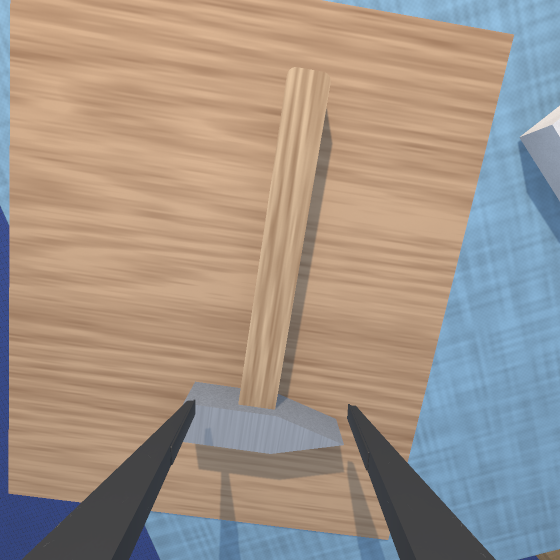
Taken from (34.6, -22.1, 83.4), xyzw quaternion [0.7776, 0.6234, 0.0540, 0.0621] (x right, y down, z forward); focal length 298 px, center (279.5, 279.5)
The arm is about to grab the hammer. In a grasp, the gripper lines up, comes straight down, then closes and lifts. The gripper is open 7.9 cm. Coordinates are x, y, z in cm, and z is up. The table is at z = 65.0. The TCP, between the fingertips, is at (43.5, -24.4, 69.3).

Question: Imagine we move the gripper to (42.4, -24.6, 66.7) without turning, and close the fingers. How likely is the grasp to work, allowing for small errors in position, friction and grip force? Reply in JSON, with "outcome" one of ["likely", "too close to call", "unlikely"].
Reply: {"outcome": "too close to call"}

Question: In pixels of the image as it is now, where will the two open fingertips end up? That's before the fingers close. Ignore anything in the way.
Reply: (199, 366) and (331, 370)

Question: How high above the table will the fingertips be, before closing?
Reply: 1.7 cm

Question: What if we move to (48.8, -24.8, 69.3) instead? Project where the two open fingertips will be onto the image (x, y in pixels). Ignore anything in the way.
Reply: (214, 495) and (358, 498)

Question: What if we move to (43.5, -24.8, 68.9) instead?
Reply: (189, 404) and (338, 409)

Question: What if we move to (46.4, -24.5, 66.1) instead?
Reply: (219, 419) and (342, 423)

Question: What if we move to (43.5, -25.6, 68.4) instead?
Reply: (179, 402) and (323, 406)

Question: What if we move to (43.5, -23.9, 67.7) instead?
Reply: (211, 388) and (349, 392)

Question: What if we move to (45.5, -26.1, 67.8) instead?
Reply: (183, 430) and (319, 434)

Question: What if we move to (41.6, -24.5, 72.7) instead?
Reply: (156, 415) and (356, 421)
